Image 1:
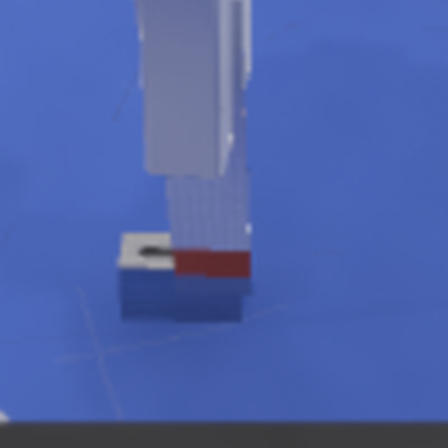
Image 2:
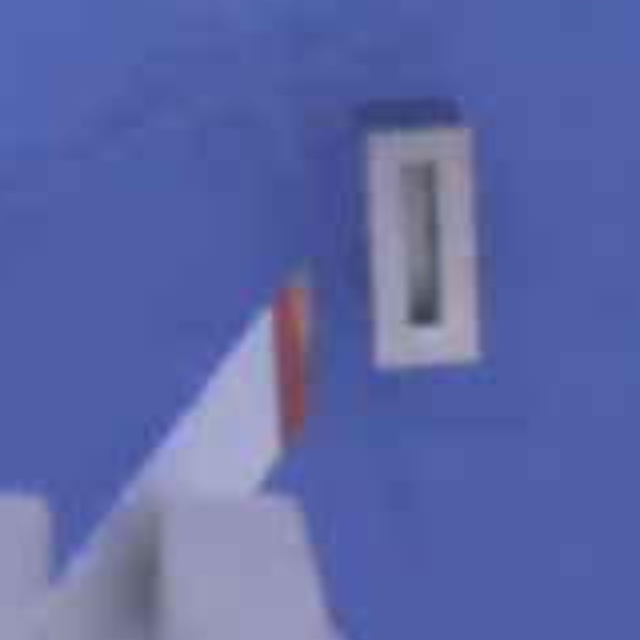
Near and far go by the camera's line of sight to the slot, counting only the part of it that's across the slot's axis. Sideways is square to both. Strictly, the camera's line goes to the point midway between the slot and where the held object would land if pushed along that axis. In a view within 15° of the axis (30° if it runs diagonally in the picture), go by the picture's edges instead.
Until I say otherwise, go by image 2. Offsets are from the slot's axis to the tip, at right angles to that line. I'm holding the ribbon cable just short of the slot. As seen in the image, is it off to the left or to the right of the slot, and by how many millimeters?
To the left, 9 mm
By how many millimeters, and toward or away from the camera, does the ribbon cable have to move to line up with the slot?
2 mm toward the camera.
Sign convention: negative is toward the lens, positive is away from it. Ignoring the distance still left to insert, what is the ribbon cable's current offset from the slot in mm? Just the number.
2
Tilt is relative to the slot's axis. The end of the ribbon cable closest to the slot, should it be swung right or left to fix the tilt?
It should be swung left.
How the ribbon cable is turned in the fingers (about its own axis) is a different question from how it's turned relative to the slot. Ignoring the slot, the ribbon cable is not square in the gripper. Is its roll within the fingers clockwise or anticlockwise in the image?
Anticlockwise
